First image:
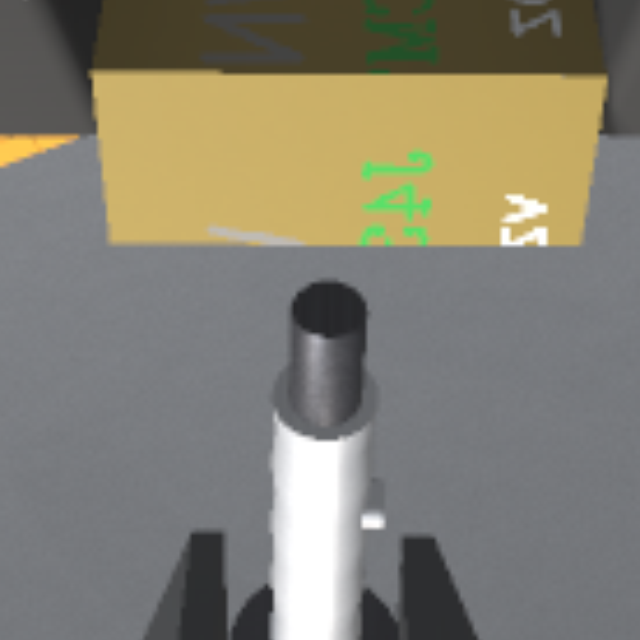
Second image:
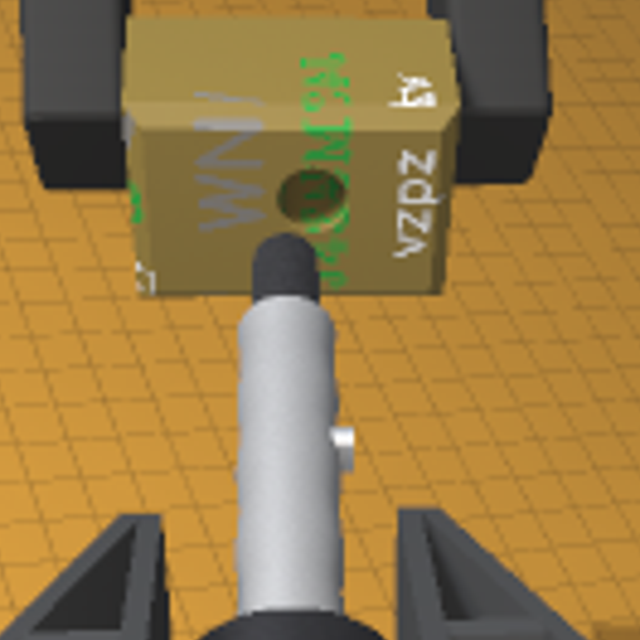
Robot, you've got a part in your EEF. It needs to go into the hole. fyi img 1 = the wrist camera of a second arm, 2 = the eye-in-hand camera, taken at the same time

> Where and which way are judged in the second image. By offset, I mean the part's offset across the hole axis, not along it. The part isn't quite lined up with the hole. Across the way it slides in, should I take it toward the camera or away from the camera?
away
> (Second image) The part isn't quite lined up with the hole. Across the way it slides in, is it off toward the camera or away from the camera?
toward
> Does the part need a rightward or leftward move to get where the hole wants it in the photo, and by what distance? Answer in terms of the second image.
Rightward, 3 mm
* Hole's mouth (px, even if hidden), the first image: (371, 165)
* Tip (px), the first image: (329, 308)
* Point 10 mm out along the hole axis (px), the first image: (367, 265)
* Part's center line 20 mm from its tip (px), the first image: (322, 472)
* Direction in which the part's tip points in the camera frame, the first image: [0.03, -0.76, -0.65]
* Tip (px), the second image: (285, 259)
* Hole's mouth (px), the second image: (312, 200)
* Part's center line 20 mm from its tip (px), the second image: (288, 416)
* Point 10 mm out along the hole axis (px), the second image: (316, 267)
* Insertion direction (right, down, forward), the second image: [-0.06, -0.78, 0.62]
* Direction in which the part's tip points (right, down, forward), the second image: [-0.05, -0.78, 0.62]
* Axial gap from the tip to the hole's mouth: 12 mm
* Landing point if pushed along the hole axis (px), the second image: (282, 177)
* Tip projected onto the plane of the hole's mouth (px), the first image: (330, 190)
